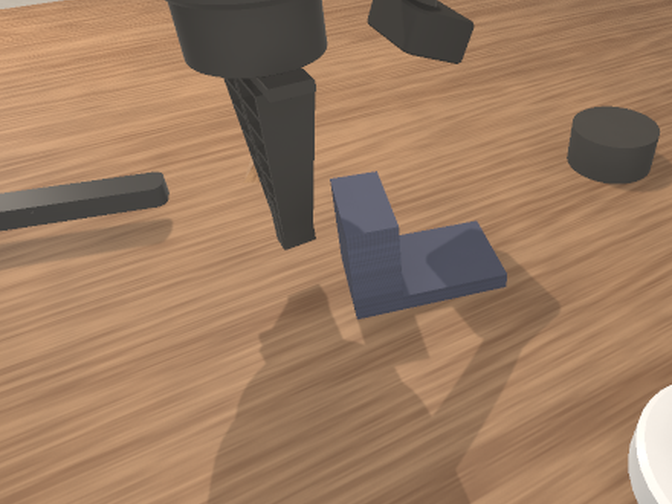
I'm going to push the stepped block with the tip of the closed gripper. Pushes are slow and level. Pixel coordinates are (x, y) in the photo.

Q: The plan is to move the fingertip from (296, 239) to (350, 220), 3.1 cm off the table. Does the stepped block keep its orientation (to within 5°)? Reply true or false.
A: false

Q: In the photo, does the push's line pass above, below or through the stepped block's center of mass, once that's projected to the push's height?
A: Above it

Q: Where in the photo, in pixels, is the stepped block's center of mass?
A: (390, 249)
